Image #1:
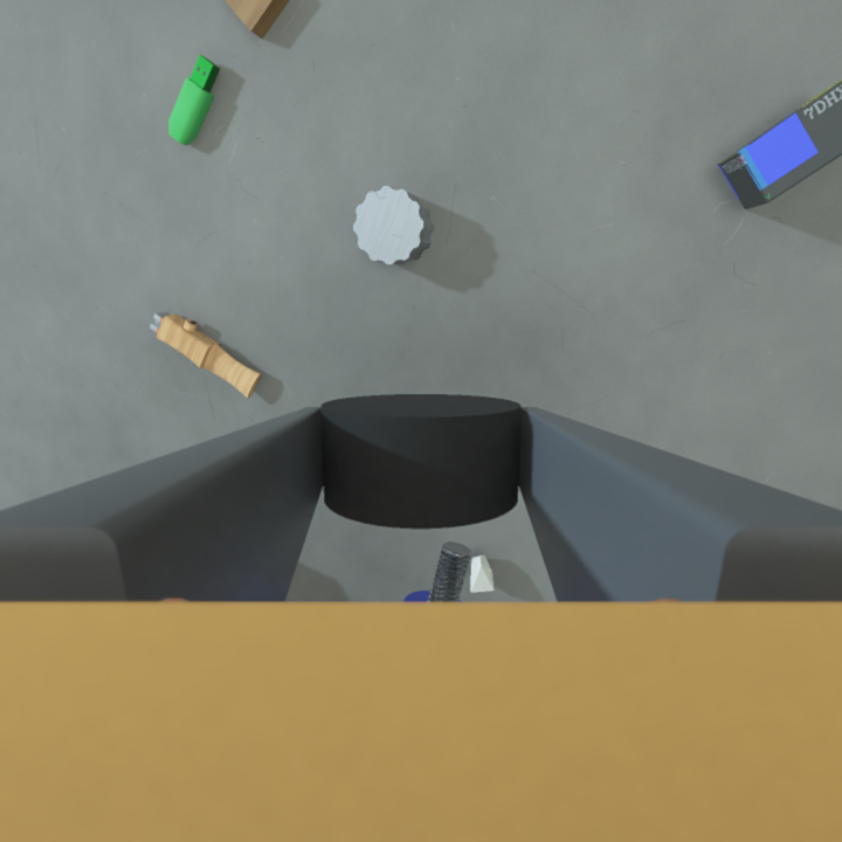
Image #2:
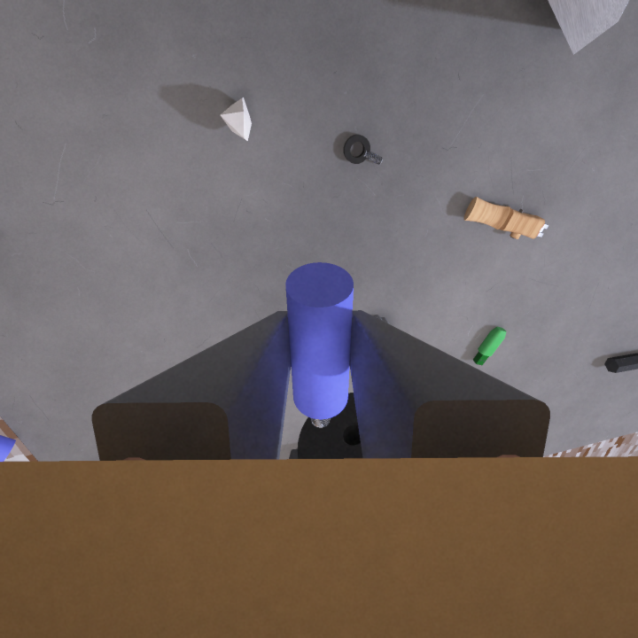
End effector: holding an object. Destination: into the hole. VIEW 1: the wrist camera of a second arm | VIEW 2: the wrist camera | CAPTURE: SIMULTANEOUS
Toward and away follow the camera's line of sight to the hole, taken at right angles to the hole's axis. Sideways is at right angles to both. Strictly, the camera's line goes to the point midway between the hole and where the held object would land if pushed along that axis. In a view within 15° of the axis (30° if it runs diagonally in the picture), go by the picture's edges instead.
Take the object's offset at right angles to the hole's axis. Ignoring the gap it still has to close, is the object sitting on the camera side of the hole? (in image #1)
No
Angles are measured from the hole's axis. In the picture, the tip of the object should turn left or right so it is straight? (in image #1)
left
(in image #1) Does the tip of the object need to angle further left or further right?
Further left
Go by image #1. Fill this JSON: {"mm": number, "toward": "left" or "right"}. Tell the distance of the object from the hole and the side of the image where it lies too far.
{"mm": 10.3, "toward": "right"}
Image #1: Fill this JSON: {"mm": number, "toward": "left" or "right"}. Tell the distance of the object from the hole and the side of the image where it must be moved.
{"mm": 10.3, "toward": "left"}
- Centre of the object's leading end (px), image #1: (457, 547)
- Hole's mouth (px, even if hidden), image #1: (417, 491)
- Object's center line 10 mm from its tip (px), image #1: (447, 583)
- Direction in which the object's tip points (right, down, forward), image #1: [0.24, -0.96, -0.15]
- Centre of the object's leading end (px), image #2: (320, 419)
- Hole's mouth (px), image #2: (353, 434)
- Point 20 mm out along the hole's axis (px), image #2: (343, 410)
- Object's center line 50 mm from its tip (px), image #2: (320, 337)
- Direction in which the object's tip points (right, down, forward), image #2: [0.01, 0.69, 0.72]
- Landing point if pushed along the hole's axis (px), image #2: (329, 436)
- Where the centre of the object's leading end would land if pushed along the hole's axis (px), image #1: (458, 491)
